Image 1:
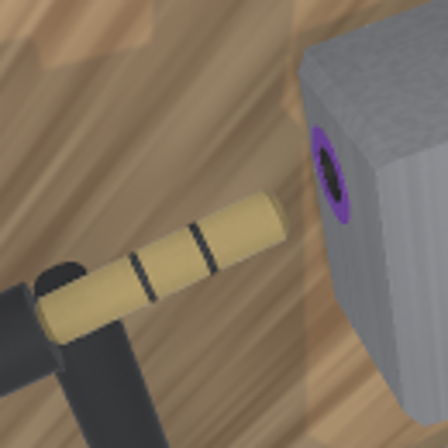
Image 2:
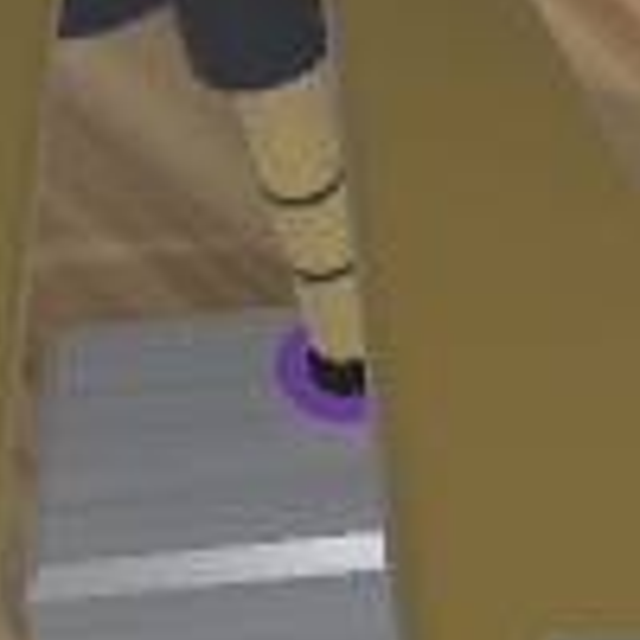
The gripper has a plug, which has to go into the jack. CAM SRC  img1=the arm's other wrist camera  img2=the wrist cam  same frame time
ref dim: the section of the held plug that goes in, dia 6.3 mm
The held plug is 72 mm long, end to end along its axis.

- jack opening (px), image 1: [330, 174]
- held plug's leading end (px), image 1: [281, 210]
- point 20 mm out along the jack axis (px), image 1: [162, 233]
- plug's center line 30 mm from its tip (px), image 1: [43, 324]
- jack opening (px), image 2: [347, 363]
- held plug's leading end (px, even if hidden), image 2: [350, 336]
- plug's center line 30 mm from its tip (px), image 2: [261, 37]
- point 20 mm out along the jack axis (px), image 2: [322, 165]
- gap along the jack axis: 6.9 mm
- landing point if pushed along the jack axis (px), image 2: [358, 404]
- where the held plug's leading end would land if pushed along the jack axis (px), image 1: [343, 189]

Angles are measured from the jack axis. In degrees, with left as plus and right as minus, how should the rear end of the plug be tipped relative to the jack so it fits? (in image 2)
-7°

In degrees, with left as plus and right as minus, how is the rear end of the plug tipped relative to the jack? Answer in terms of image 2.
+7°

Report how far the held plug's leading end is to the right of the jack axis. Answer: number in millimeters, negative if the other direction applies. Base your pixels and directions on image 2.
0.5

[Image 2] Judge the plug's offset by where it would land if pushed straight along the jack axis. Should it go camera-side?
No.

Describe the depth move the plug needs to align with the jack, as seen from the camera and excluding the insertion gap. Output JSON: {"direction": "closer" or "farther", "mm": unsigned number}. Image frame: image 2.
{"direction": "farther", "mm": 4.3}

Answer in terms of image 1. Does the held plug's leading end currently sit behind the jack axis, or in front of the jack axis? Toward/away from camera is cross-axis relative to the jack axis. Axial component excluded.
in front
